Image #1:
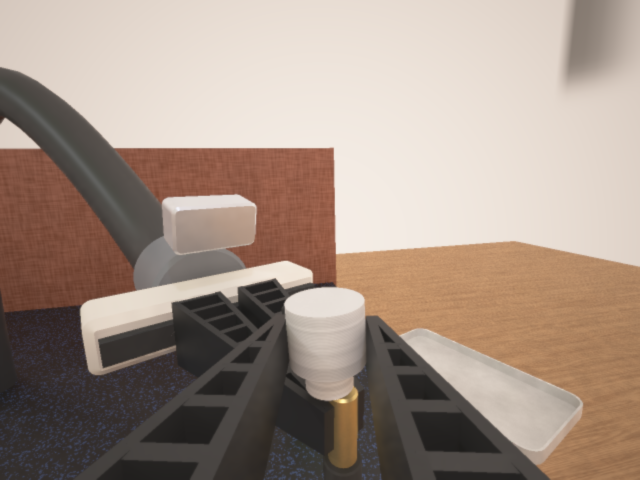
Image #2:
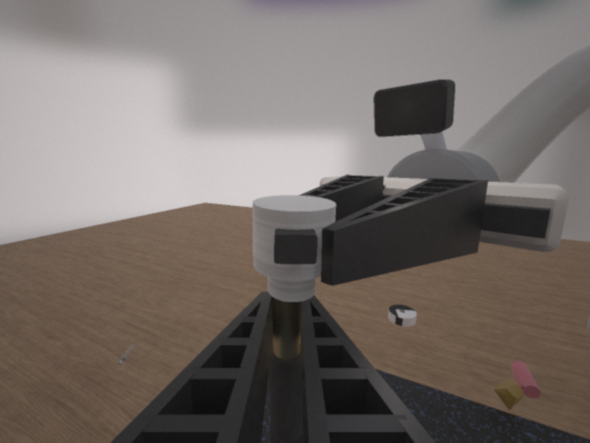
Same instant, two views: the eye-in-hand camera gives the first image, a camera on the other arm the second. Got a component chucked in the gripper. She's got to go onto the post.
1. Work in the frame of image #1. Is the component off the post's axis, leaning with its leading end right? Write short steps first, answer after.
Leading end at [329, 384]
30 mm back along its center line: [324, 306]
If it were straight, that would be at [329, 307]
The difference has a component of 4.4 px left
At about 2.89 px/mm, that's 4.4 / 2.89 = 1.5 mm
Its rear end leans asin(1.5 / 30) = 3° that way, so its leading end points right
Answer: yes
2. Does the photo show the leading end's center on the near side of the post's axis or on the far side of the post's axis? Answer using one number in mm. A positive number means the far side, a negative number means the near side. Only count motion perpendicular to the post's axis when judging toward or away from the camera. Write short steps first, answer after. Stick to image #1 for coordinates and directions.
Image #1: leading end at [329, 384], post at [342, 390]
Image #2: leading end at [291, 289], post at [286, 286]
Let g be the gap along the axis, d the offset away from image #1's camera, and s the offset to the right in image #1
s ≈ -4.6 mm
In image #1 it looks 1.8 mm out along the axis: 0.8 g + 0.6 d + 0.01 s = 1.8
In image #2 it looks -1.2 mm out along the axis: 0.9 g - 0.31 d + 0.29 s = -1.2
Solving: g = 0.8 mm, d = 2.0 mm
Answer: 2.0
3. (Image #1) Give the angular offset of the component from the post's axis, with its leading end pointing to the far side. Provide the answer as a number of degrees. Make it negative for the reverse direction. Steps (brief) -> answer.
Leading end at [329, 384]
30 mm back along its center line: [324, 306]
If it were straight, that would be at [329, 307]
The difference has a component of 0.6 px to the far side
At about 1.18 px/mm, that's 0.6 / 1.18 = 0.5 mm
Its rear end leans asin(0.5 / 30) = 1° that way, so its leading end points to the near side
Answer: -1
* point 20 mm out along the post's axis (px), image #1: [342, 338]
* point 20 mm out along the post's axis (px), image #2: [285, 235]
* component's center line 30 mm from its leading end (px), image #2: [294, 208]
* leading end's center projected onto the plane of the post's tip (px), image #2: [291, 291]
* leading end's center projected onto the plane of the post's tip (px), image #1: [329, 386]
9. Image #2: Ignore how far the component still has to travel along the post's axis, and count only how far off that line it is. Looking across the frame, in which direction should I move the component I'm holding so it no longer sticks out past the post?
To the left.
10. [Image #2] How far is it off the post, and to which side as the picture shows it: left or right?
2.1 mm to the right
